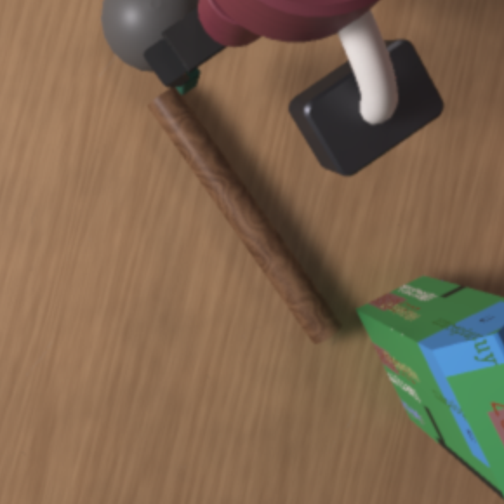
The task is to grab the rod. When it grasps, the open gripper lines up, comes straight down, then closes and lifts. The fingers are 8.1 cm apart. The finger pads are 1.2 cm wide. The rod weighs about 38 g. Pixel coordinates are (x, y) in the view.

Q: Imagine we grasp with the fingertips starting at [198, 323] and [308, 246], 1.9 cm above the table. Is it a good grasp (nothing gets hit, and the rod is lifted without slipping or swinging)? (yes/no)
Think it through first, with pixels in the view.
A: Way in: clear.
The fingers overlap it by 0.2 cm from their tips.
They only catch its edge, so the first finger pushes it aside.
Answer: no
